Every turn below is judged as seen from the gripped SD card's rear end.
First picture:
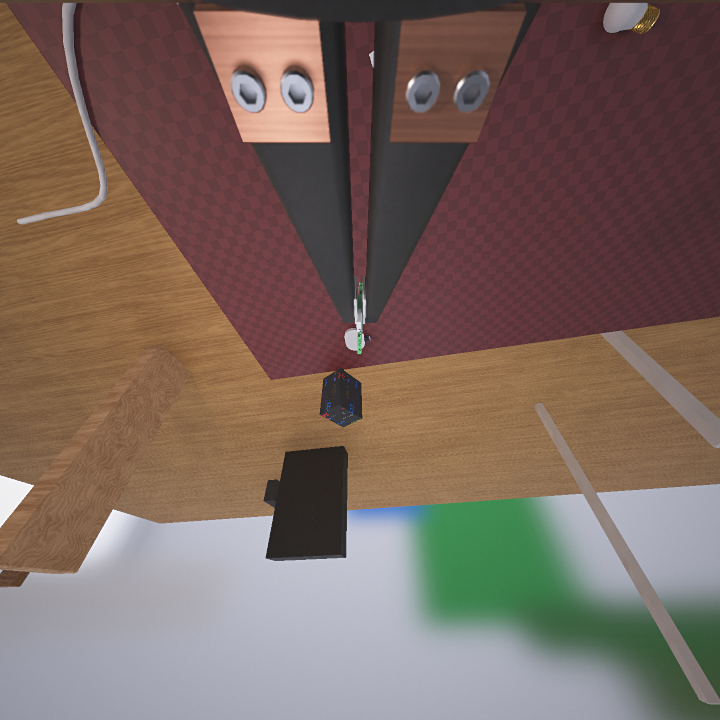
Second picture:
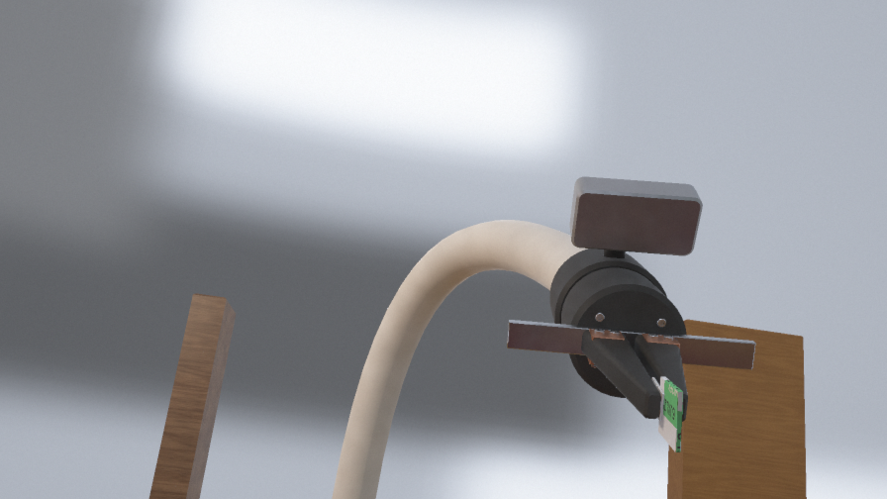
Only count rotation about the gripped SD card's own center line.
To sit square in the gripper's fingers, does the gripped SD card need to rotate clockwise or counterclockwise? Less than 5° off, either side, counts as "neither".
neither
